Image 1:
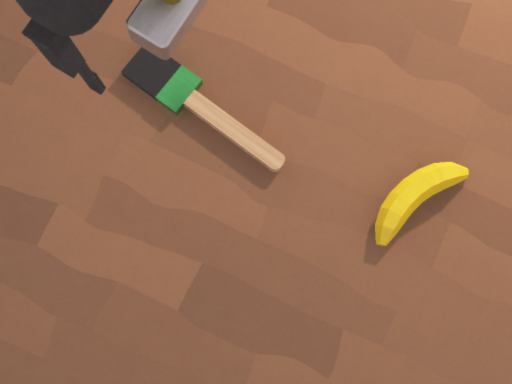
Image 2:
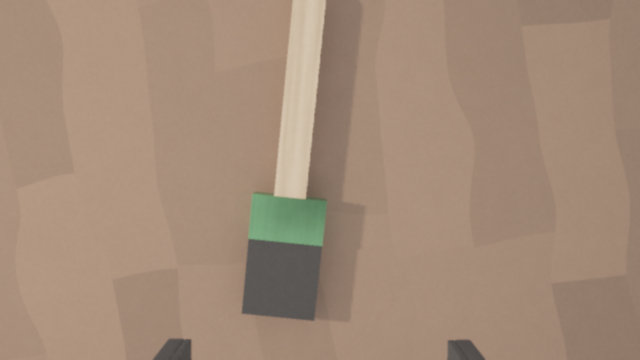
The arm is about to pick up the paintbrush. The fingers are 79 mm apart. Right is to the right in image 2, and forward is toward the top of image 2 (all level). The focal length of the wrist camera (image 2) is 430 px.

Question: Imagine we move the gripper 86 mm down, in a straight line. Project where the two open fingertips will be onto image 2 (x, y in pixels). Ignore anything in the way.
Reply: (242, 274) and (396, 274)

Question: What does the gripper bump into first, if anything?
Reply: Nothing
